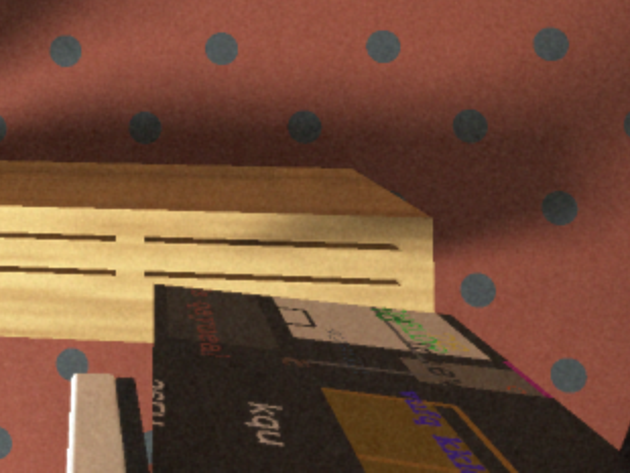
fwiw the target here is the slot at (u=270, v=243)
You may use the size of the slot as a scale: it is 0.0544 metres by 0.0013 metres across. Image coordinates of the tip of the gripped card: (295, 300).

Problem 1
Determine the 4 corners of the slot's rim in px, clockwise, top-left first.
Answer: (148, 236), (396, 244), (396, 250), (148, 242)

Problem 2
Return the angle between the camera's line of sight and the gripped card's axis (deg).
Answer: 20°

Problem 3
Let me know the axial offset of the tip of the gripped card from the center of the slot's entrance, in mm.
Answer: 14 mm

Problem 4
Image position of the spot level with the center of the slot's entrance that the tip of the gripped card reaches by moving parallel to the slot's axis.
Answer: (273, 269)

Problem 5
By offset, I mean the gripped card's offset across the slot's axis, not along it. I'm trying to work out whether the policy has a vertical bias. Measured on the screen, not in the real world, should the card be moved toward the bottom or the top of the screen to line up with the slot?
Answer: Top

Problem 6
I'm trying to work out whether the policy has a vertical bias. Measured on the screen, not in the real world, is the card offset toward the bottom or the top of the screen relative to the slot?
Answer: Bottom

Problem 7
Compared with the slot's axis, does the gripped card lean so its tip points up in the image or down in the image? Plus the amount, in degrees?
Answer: Down, 7°

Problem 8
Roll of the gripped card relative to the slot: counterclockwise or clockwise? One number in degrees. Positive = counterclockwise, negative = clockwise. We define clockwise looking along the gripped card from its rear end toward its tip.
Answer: -1

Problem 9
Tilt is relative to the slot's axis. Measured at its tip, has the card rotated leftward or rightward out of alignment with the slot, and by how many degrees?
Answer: Rightward, 7°

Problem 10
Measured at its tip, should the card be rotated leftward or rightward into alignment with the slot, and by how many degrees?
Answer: Leftward, 7°
